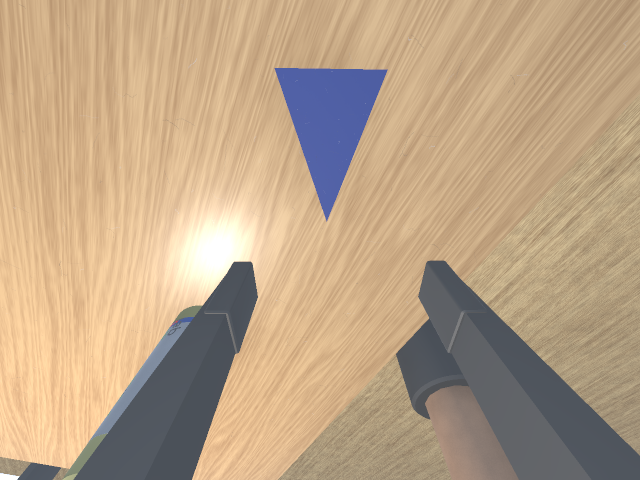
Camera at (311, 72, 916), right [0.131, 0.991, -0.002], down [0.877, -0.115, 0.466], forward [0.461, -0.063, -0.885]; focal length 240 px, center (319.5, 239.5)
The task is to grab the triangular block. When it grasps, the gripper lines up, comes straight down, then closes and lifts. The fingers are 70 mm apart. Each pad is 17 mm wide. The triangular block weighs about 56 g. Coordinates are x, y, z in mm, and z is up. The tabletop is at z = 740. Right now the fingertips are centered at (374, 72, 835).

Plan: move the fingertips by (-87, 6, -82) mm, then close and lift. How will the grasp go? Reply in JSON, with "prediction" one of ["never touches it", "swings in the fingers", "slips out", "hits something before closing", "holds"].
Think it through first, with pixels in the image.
Open fingertips: (261, 63) and (387, 62)
Their height above the table: 13 mm
Way in: clear.
The fingers overlap it by 12 mm from their tips.
Width at the pads: 58 mm
Once gripped, the pads press on it head-on.
Weight: about 56 g
Center of mass: (328, 128), 28 mm horizontally from the middle of where it's gripped
The pads can hold that.
Answer: {"prediction": "holds"}
